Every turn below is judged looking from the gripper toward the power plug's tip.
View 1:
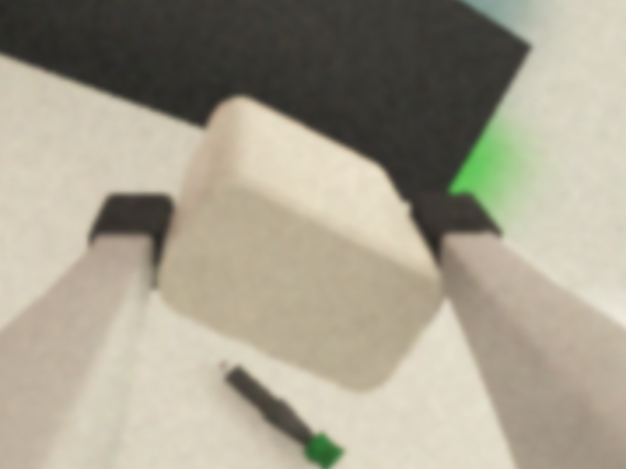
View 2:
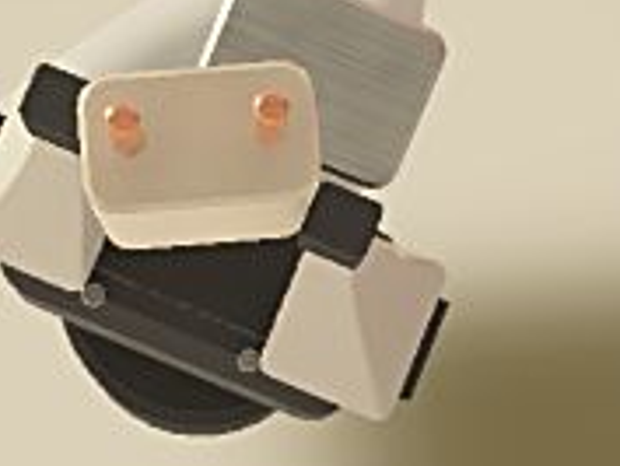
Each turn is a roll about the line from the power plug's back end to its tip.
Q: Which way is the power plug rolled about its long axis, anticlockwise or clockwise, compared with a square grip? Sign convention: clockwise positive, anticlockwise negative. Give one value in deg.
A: 28
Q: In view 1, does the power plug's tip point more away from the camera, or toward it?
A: Away
